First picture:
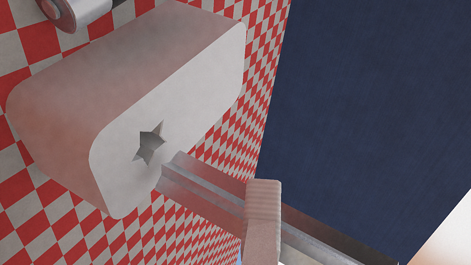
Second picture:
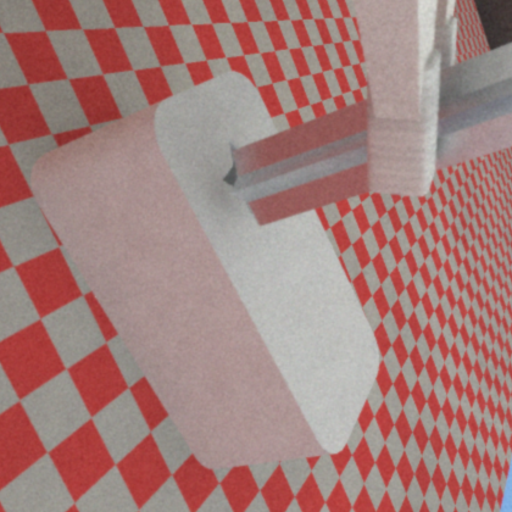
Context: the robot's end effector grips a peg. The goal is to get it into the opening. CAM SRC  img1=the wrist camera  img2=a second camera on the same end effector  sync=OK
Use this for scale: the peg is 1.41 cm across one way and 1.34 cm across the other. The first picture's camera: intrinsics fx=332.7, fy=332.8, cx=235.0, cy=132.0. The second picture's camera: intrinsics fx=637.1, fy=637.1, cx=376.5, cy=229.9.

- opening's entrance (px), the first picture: (150, 145)
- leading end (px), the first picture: (168, 170)
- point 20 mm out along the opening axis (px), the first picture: (206, 174)
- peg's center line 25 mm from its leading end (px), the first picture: (237, 208)
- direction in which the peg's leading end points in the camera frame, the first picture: [-0.86, -0.39, 0.33]
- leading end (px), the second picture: (250, 187)
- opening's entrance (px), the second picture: (248, 177)
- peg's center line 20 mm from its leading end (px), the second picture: (346, 154)
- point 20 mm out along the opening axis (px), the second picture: (336, 145)
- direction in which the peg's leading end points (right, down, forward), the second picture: [-0.88, 0.25, 0.41]
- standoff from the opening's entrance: 5.3 mm
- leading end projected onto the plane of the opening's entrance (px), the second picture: (227, 195)
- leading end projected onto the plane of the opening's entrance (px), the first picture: (155, 163)
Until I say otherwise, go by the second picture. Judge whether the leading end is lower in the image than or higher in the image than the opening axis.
lower
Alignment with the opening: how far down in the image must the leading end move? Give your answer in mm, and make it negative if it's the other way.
-1.9
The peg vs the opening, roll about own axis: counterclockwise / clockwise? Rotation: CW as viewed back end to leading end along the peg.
counterclockwise
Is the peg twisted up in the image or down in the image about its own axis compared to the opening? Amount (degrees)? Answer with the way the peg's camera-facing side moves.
5° down
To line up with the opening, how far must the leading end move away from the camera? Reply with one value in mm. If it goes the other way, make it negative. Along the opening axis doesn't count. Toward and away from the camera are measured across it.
8.8
